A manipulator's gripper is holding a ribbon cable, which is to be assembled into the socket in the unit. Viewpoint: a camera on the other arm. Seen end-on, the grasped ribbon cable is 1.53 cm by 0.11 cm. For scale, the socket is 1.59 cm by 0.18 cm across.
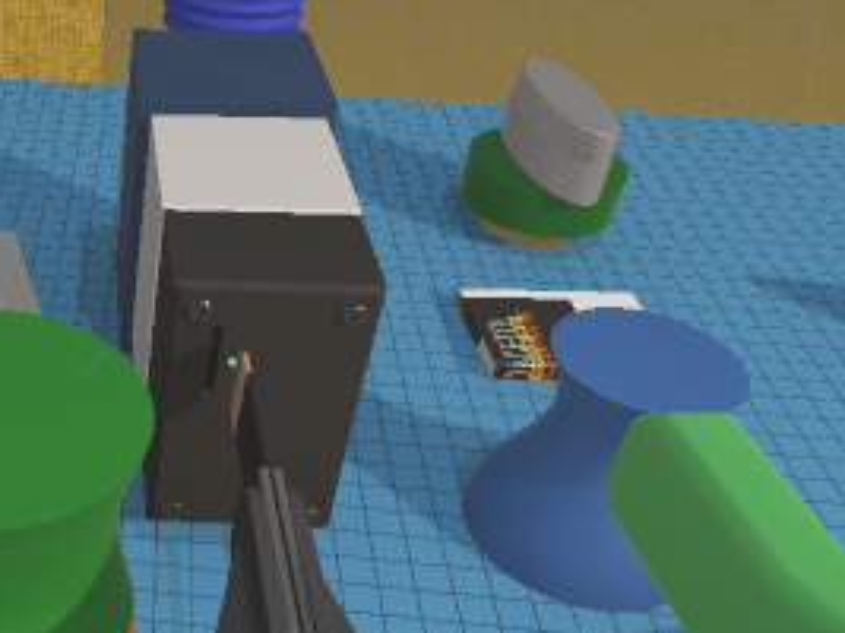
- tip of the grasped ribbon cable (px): (236, 371)
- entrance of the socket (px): (212, 360)
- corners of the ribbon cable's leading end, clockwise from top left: (239, 339), (245, 339), (234, 401), (228, 401)
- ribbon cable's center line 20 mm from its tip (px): (249, 439)
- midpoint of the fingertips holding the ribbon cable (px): (261, 506)
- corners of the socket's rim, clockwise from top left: (212, 327), (221, 328), (212, 391), (203, 391)
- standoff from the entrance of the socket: 4.1 mm
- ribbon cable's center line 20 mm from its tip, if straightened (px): (249, 439)
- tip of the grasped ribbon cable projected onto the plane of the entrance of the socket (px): (234, 358)
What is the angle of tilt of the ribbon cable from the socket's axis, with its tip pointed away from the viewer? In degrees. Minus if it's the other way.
-0.1
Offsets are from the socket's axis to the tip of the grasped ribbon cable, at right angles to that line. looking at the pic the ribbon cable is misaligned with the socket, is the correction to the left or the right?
to the left
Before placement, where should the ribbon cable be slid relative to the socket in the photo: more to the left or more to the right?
It should be slid more to the left.
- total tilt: 0.2°
